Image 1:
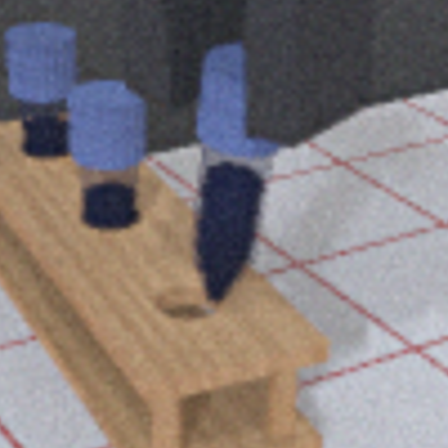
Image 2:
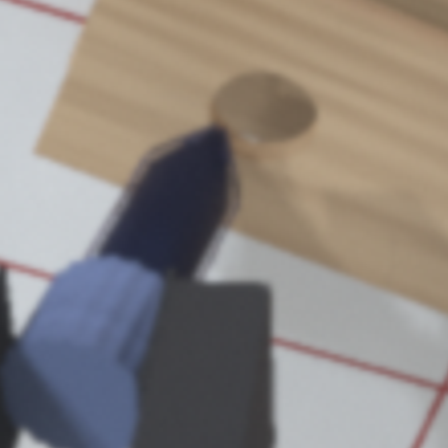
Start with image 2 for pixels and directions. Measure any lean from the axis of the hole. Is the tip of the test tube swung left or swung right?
It's swung right.
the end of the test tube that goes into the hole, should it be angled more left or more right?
left
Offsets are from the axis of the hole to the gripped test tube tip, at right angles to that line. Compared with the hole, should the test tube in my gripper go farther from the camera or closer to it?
It should go closer to the camera.
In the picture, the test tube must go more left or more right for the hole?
More right
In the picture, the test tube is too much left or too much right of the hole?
Too much left
